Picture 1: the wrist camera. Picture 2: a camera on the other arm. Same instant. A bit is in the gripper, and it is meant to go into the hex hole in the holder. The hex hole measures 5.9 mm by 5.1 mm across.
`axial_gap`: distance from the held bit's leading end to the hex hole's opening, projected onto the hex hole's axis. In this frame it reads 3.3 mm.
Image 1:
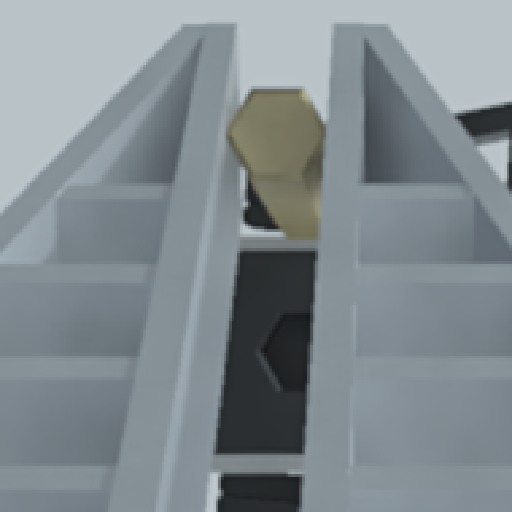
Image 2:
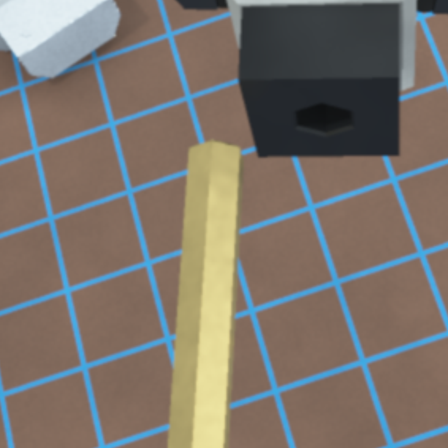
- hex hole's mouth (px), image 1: (302, 351)
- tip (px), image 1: (307, 206)
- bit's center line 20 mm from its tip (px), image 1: (296, 180)
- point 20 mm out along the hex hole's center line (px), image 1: (290, 345)
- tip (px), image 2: (216, 151)
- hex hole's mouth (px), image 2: (323, 120)
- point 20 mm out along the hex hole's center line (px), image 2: (318, 325)
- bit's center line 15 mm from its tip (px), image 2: (207, 305)
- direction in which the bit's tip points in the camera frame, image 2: [0.03, -0.95, 0.32]
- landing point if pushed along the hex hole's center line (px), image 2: (218, 119)
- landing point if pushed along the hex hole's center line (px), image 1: (309, 209)
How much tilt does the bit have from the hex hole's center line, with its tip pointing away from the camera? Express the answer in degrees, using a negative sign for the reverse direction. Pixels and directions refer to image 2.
0
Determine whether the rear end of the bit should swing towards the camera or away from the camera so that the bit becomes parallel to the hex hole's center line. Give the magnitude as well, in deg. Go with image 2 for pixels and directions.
0°
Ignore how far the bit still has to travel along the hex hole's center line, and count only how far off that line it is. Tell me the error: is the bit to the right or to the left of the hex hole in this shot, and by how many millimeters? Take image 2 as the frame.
To the left, 9.7 millimeters
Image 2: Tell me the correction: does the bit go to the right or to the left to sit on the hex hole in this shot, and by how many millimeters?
To the right, 9.7 millimeters
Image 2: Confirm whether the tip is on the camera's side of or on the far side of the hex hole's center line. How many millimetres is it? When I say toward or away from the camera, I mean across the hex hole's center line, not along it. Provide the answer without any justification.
0.8 mm to the far side
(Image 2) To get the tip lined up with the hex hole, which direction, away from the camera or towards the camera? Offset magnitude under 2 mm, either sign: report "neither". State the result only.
neither
